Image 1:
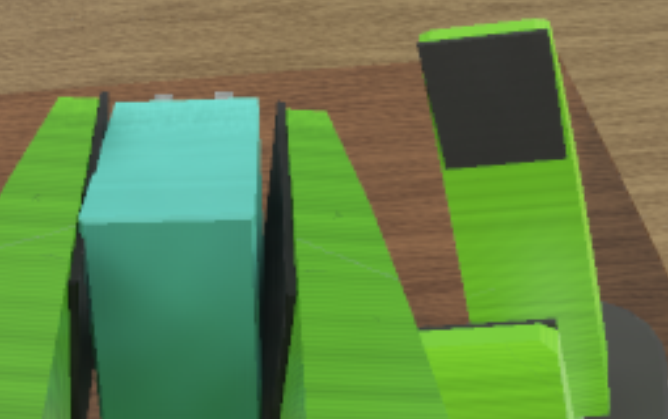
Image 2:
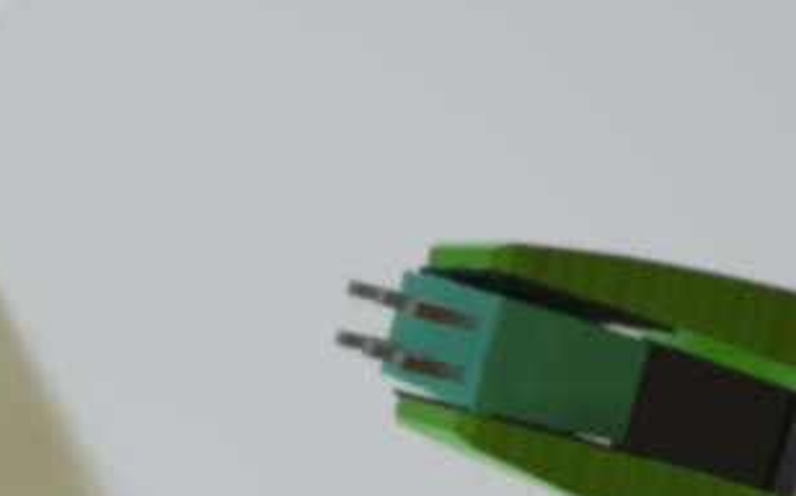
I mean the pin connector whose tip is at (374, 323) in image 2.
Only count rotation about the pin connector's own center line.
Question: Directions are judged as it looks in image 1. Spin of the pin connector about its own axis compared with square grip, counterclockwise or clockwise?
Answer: Counterclockwise
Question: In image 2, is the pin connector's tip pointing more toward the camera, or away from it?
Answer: Toward
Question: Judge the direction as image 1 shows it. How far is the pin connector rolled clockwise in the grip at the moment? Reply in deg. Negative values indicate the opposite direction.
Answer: -6
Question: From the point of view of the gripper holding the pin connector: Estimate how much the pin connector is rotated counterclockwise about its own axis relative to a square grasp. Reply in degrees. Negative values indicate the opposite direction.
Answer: 6
